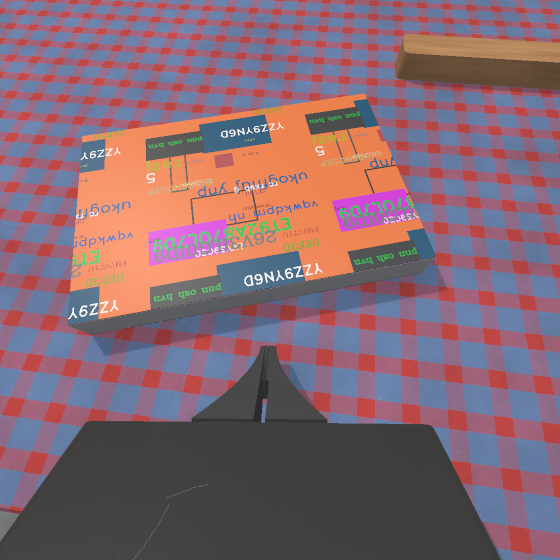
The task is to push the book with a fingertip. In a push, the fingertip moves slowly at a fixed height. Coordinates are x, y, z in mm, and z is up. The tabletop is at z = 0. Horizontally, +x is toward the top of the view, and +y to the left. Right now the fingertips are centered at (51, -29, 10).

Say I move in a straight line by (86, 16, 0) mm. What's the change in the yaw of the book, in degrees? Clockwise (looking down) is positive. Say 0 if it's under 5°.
0
